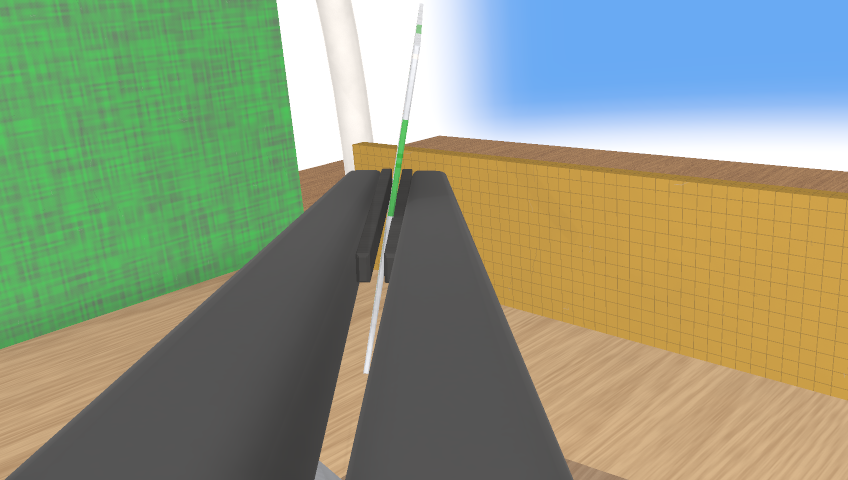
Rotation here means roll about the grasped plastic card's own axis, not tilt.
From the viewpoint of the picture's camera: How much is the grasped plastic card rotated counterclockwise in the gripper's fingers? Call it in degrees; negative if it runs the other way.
-9.3
